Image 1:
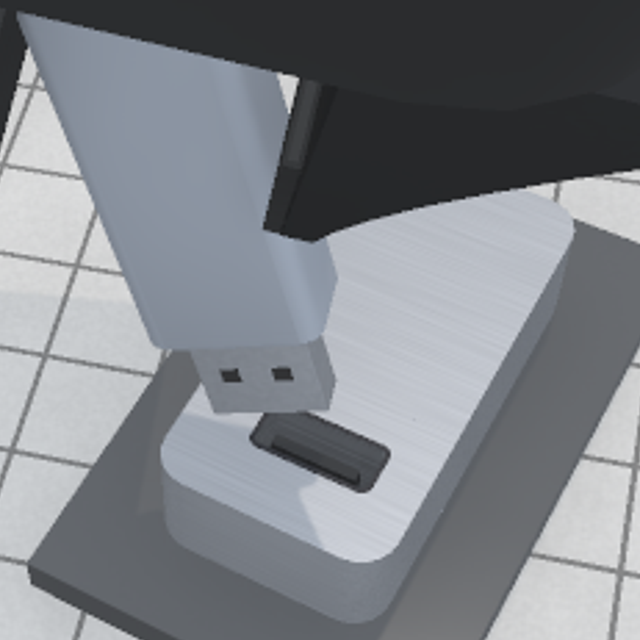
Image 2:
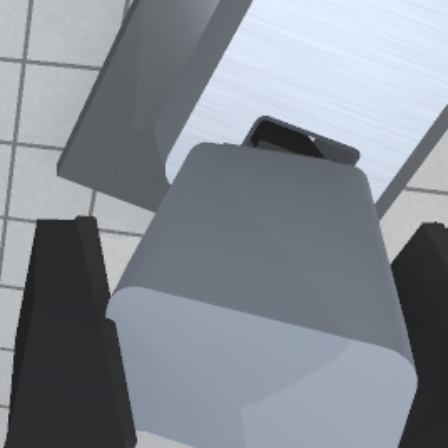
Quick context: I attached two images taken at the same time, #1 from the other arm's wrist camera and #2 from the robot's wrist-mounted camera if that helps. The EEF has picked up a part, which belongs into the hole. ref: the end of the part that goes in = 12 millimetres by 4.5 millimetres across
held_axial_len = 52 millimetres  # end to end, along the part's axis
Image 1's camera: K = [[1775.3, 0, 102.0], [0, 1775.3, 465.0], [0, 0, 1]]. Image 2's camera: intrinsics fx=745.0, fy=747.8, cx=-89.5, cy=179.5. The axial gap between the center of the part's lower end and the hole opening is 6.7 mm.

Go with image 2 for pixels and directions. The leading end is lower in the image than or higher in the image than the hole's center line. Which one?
higher
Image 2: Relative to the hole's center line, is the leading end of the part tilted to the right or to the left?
right
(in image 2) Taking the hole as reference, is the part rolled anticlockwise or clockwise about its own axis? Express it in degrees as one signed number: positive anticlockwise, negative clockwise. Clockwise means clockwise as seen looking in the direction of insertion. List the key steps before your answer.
Across its leading end, its midline runs from (219, 159) to (327, 178)
Matched to the hole, that would run from (224, 145) to (321, 191)
So it's rolled about 17° anticlockwise
Answer: 17
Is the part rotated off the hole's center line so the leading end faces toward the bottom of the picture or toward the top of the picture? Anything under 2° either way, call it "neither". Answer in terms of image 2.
down
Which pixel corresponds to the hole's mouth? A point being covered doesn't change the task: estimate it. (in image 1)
(319, 446)
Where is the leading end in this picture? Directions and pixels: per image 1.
(275, 397)
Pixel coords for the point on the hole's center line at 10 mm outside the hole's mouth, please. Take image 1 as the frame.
(323, 391)
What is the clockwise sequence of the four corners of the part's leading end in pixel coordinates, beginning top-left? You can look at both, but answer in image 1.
(223, 382), (337, 379), (329, 413), (213, 415)
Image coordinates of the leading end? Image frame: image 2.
(272, 168)
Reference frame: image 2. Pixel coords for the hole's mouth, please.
(298, 153)
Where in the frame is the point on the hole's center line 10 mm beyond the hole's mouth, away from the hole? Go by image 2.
(322, 188)
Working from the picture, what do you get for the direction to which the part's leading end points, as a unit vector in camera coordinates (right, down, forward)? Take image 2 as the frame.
[0.45, -0.27, 0.85]
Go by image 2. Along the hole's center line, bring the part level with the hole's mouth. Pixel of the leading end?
(259, 146)
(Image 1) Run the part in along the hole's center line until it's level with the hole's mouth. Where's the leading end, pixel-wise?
(274, 434)
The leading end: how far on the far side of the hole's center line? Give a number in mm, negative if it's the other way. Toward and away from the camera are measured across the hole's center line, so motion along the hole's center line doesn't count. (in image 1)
1.2
